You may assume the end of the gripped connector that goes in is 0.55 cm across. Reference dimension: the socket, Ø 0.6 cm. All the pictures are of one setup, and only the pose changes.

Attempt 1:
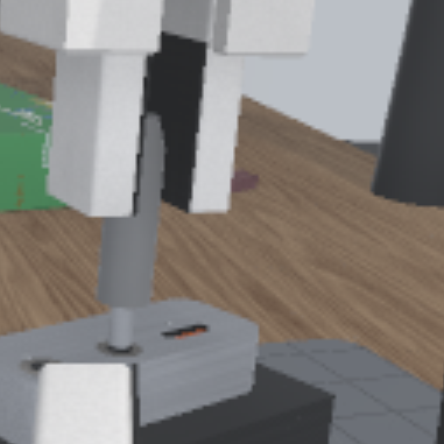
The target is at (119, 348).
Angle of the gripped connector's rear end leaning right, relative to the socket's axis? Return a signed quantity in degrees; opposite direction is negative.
0
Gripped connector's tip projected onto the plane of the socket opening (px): (118, 348)
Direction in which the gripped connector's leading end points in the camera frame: [-0.07, 0.96, 0.27]
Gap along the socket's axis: 0.5 mm

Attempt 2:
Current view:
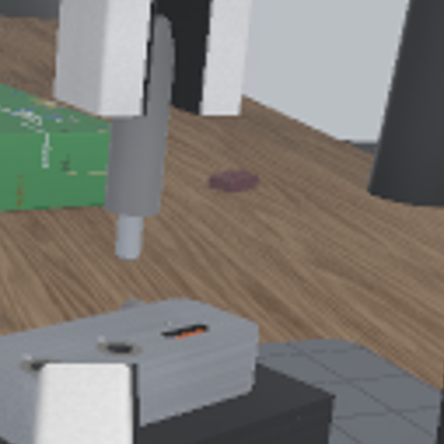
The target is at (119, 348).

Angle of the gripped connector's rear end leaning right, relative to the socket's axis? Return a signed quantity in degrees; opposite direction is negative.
0
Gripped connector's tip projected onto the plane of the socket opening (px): (119, 348)
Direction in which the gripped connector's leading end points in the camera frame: [-0.07, 0.96, 0.27]
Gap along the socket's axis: 21.1 mm

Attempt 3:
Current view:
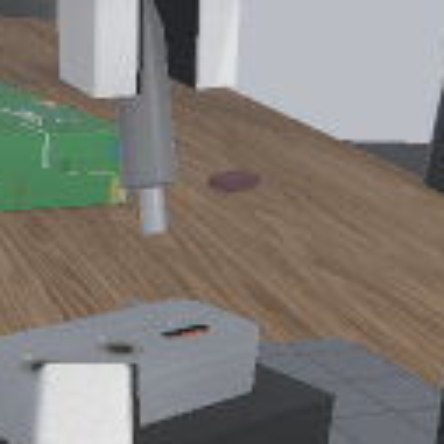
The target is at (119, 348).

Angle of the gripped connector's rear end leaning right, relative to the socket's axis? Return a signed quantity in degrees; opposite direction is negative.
-10
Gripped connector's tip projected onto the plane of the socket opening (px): (143, 346)
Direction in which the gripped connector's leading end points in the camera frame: [0.09, 1.00, -0.03]
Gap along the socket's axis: 26.0 mm

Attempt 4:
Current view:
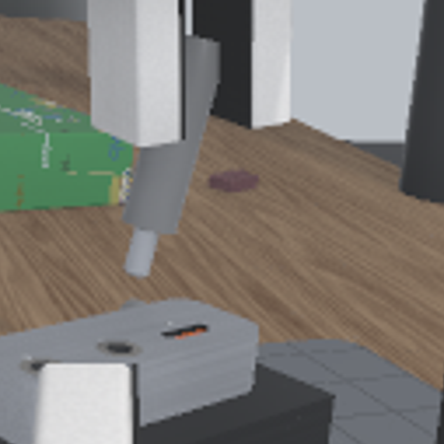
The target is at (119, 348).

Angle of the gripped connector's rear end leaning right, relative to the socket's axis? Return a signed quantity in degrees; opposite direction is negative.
10
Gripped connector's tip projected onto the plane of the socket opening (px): (127, 354)
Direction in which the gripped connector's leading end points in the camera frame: [-0.25, 0.95, 0.16]
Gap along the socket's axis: 18.4 mm

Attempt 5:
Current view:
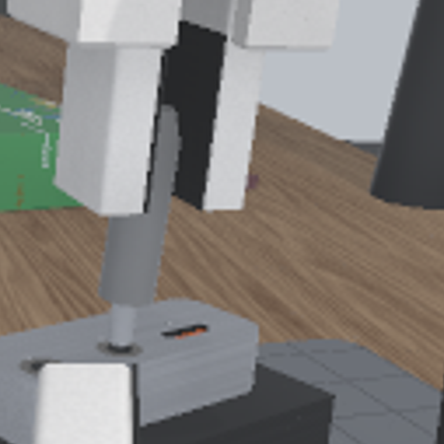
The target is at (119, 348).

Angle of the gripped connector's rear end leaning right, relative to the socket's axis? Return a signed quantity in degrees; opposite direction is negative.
4
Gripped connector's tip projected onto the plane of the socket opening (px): (116, 362)
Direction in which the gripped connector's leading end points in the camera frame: [-0.13, 0.94, 0.31]
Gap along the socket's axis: 4.3 mm

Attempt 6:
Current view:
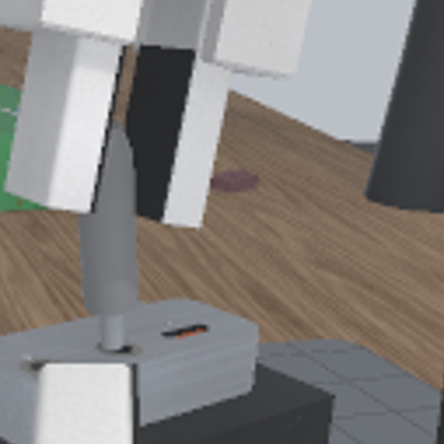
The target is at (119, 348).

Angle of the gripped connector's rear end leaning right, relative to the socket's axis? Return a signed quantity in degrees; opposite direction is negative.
-7
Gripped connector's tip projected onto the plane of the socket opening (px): (112, 349)
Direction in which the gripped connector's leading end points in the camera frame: [0.06, 0.90, 0.43]
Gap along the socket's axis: 0.6 mm

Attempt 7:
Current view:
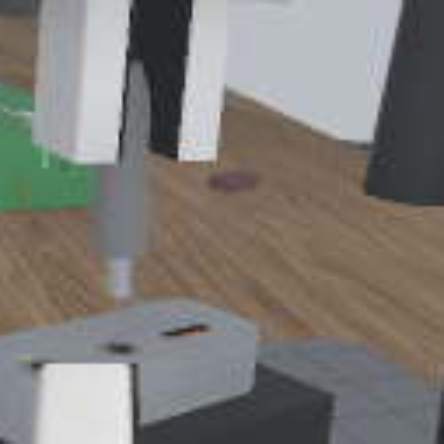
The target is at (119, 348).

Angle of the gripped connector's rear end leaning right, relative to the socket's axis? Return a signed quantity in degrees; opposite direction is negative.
-4
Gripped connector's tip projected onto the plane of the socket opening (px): (114, 345)
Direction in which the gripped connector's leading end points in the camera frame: [0.00, 0.95, 0.31]
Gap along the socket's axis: 11.3 mm

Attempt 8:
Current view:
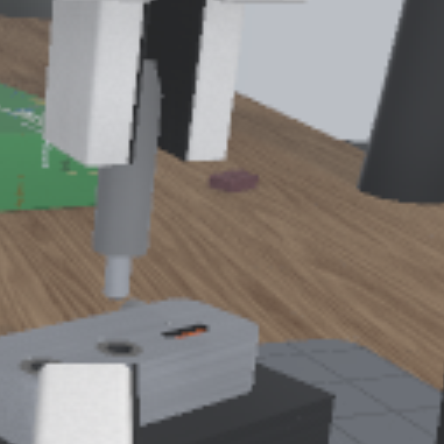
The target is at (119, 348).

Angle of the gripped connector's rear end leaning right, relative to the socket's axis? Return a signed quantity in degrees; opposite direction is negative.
0
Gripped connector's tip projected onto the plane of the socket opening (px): (111, 347)
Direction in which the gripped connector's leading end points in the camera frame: [-0.07, 0.96, 0.28]
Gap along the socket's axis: 12.0 mm
